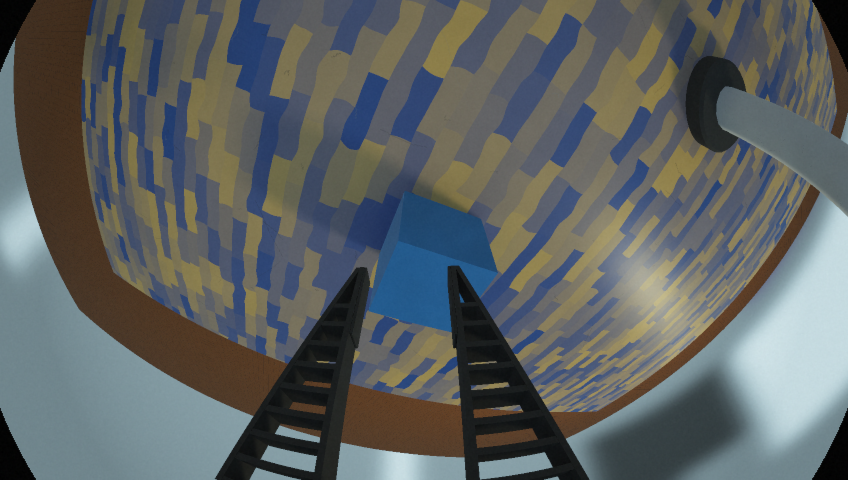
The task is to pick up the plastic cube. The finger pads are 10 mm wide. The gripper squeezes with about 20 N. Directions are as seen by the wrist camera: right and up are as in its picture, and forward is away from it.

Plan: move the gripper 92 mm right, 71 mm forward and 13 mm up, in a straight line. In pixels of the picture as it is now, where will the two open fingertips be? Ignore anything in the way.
(513, 244) and (557, 243)

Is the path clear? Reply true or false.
false
